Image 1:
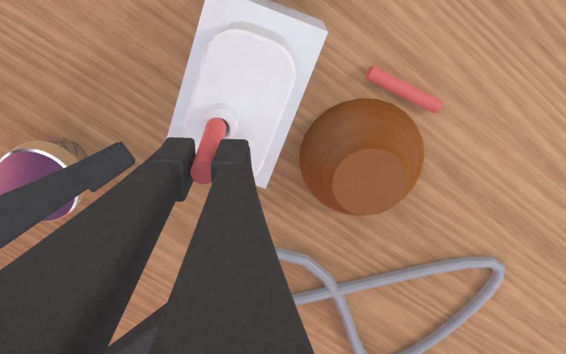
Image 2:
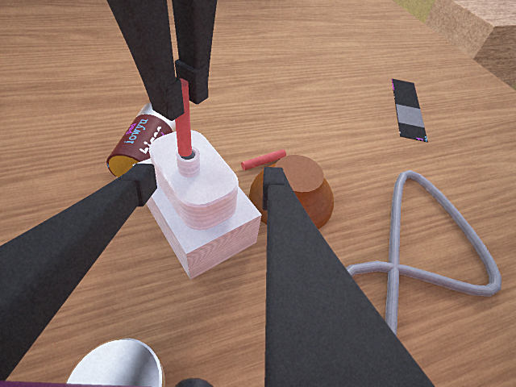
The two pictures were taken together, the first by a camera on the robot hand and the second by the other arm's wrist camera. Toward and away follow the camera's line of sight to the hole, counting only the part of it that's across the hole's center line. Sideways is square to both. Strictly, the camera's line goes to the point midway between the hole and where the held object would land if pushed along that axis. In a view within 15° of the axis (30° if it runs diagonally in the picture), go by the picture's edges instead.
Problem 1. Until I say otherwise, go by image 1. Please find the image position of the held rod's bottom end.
(216, 127)
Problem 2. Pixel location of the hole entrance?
(218, 129)
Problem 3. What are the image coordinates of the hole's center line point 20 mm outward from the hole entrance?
(210, 150)
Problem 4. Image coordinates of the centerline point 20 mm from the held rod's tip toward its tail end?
(210, 147)
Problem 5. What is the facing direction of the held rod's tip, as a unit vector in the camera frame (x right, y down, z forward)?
[-0.04, -0.42, 0.91]
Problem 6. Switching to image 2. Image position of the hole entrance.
(187, 153)
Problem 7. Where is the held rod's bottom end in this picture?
(185, 151)
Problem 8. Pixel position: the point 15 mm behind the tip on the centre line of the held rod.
(183, 128)
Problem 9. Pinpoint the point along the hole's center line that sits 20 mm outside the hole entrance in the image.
(184, 123)
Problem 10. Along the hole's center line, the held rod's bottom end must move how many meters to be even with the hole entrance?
0.0012 m
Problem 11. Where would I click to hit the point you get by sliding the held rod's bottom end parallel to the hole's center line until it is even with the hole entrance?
(185, 153)
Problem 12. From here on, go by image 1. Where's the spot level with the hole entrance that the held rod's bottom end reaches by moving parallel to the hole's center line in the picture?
(216, 126)
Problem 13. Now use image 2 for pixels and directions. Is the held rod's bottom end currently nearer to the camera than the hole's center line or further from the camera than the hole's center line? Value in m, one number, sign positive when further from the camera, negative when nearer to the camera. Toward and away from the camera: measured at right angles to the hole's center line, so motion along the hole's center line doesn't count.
+0.0003
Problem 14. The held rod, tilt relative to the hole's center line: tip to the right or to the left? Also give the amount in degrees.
1° left
